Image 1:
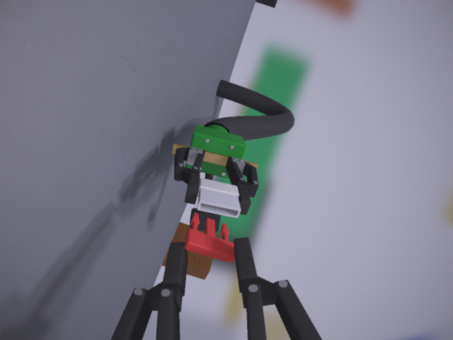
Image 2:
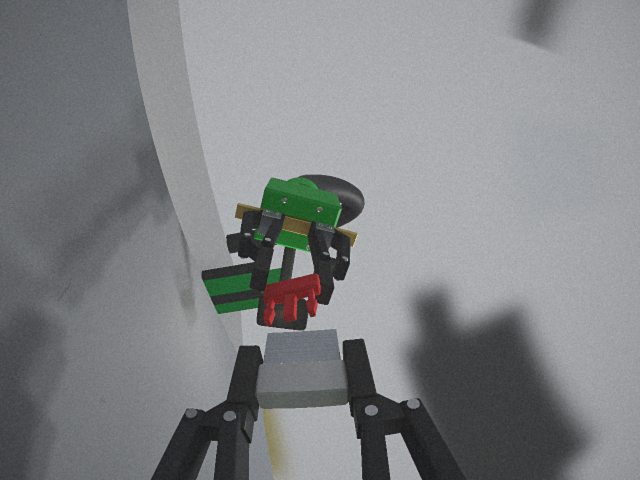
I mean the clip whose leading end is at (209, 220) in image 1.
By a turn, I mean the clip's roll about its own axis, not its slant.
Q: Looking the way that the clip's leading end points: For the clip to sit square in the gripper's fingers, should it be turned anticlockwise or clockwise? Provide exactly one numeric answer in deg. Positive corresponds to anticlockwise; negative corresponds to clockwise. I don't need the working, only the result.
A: 30
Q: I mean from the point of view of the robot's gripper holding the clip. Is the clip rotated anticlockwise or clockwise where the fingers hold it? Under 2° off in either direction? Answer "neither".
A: Clockwise
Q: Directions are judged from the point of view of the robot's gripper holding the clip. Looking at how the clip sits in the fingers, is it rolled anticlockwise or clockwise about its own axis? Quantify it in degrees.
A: 30° clockwise
